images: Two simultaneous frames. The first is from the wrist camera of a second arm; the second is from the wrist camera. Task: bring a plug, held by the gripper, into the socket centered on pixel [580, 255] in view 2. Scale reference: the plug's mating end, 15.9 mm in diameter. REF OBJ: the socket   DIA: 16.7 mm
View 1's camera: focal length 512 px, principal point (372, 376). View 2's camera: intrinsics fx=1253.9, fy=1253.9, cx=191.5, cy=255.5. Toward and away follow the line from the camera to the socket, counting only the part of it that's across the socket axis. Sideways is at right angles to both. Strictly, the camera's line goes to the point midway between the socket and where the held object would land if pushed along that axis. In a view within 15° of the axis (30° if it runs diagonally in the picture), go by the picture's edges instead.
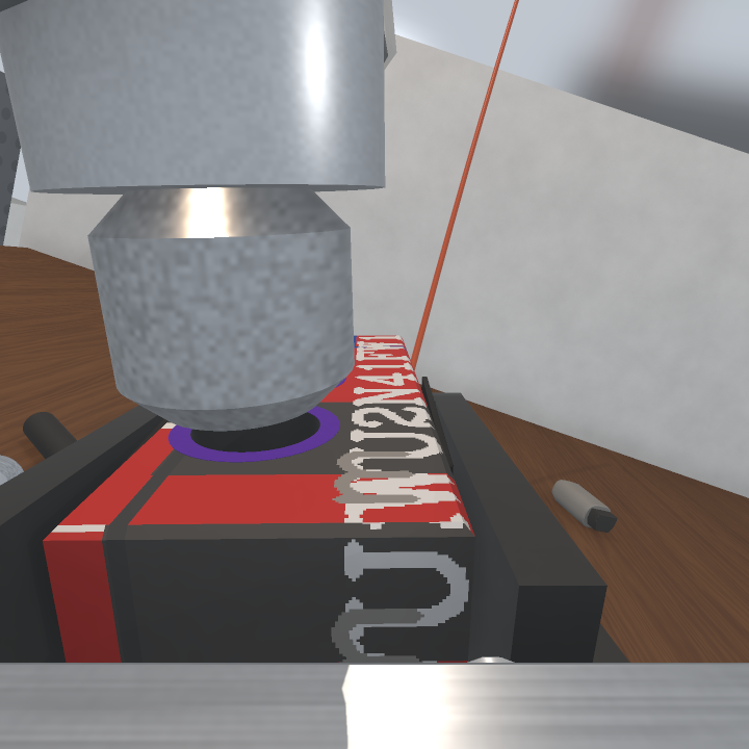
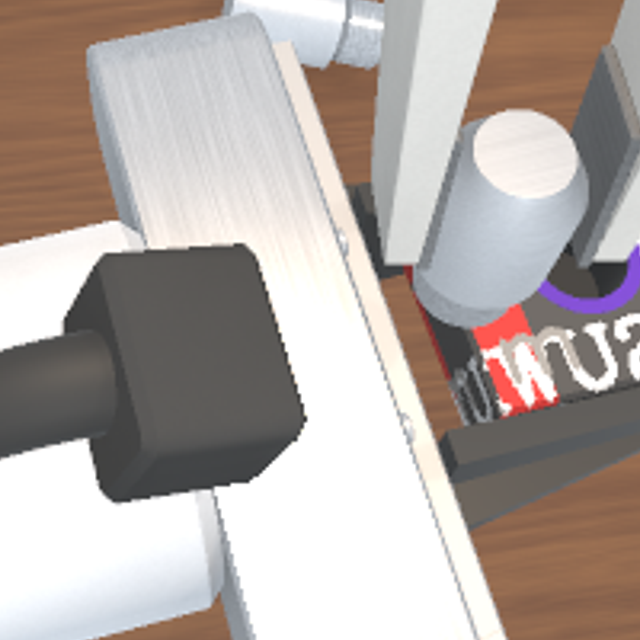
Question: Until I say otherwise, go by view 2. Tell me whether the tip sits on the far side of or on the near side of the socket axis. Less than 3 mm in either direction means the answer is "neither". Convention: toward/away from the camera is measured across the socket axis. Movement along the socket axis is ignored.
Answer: near side
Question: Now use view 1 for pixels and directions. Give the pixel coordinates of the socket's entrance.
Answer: (257, 427)
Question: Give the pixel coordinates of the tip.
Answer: (244, 398)
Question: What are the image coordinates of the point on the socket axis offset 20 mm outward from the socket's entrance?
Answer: (247, 272)
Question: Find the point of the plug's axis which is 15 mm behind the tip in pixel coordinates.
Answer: (220, 173)
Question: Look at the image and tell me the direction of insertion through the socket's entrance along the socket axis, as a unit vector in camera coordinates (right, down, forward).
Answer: [0.00, 0.96, 0.26]
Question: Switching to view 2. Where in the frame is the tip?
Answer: (460, 287)
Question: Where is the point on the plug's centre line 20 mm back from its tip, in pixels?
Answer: (489, 226)
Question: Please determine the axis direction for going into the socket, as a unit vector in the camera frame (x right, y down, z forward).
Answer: [-0.08, 0.45, 0.89]
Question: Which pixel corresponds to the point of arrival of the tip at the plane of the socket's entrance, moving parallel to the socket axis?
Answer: (439, 320)
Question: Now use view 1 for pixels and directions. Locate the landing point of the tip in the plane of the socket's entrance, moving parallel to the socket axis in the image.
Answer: (255, 557)
